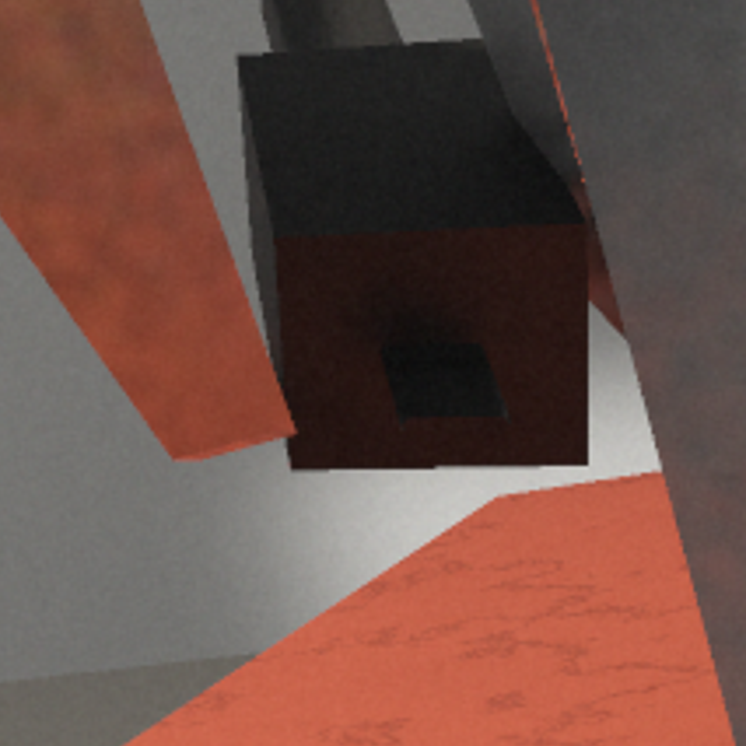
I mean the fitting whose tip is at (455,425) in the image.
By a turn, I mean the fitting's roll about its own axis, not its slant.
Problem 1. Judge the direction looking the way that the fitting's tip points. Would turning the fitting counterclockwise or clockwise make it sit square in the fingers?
clockwise
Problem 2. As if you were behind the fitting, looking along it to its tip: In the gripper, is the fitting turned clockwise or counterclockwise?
counterclockwise
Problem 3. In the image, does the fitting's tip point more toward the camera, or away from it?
toward
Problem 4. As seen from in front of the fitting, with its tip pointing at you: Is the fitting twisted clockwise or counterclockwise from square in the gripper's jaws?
clockwise
